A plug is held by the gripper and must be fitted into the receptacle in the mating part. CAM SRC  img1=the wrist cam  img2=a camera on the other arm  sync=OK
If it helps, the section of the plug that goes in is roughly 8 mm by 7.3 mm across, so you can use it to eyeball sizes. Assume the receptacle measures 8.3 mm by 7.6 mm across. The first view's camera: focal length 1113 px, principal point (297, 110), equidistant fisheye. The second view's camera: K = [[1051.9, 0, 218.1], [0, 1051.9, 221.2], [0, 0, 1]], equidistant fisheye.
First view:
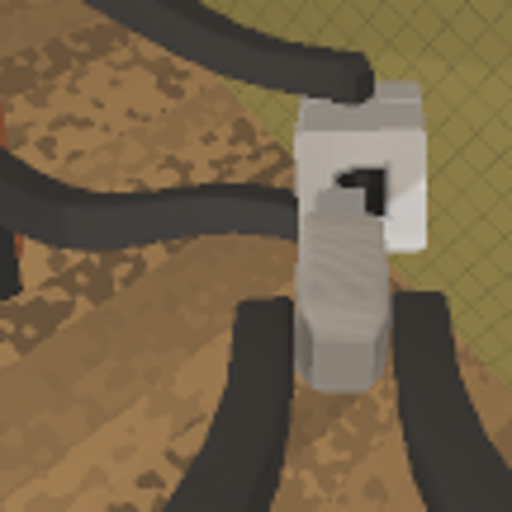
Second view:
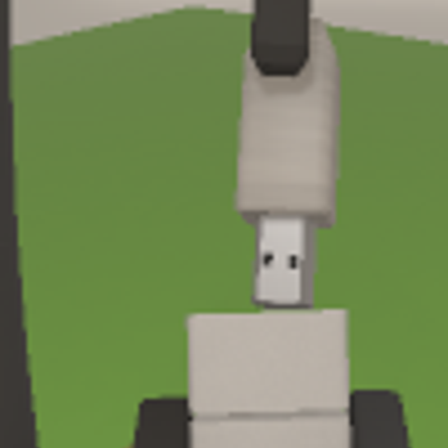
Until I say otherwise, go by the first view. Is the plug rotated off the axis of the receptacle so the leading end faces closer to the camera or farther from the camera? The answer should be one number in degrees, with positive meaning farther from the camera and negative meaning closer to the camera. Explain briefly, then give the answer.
Leading end at (338, 207)
30 mm back along its center line: (341, 319)
If it were straight, that would be at (331, 302)
The difference has a component of 17.1 px farther from the camera
At about 6.37 px/mm, that's 17.1 / 6.37 = 2.7 mm
Its rear end leans asin(2.7 / 30) = 5° that way, so its leading end points closer to the camera
Answer: -5
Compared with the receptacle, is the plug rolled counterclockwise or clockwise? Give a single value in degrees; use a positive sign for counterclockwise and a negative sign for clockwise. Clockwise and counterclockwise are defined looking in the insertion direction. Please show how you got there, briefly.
Across its leading end, its midline runs from (315, 206) to (361, 209)
Matched to the receptacle, that would run from (315, 208) to (361, 206)
So it's rolled about 7° clockwise
Answer: -7
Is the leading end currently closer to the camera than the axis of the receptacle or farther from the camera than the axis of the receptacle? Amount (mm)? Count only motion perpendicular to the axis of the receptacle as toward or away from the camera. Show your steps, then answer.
The first view: leading end at (338, 207), receptacle at (362, 192)
The second view: leading end at (281, 306), receptacle at (267, 316)
Let g be the gap along the axis, d the offset away from the first view's camera, and s the offset to the right in the first view
s ≈ -3.6 mm
In the first view it looks 2.4 mm out along the axis: 0.41 g + 0.91 d + 0.02 s = 2.4
In the second view it looks 1.3 mm out along the axis: 1.0 g - 0.05 s = 1.3
Solving: g = 1.1 mm, d = 2.2 mm
Answer: 2.2 mm farther
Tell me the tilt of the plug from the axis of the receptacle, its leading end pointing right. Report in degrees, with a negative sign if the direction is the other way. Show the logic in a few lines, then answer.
Leading end at (338, 207)
30 mm back along its center line: (341, 319)
If it were straight, that would be at (331, 302)
The difference has a component of 10.3 px right
At about 7.5 px/mm, that's 10.3 / 7.5 = 1.4 mm
Its rear end leans asin(1.4 / 30) = 3° that way, so its leading end points left
Answer: -3
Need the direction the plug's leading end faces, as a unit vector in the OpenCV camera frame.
[0.02, -0.43, 0.90]
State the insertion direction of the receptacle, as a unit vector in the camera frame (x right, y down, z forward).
[0.06, -0.34, 0.94]
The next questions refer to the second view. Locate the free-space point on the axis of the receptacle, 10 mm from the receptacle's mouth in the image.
(264, 245)
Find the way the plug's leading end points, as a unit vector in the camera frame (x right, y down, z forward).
[-0.07, 0.98, -0.18]
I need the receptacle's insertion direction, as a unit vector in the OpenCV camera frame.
[0.03, 0.99, -0.14]
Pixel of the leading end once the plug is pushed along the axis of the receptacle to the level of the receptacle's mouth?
(281, 314)
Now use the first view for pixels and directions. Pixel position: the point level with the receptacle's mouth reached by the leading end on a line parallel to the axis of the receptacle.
(338, 204)
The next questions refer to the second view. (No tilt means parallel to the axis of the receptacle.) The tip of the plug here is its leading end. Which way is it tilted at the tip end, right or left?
left
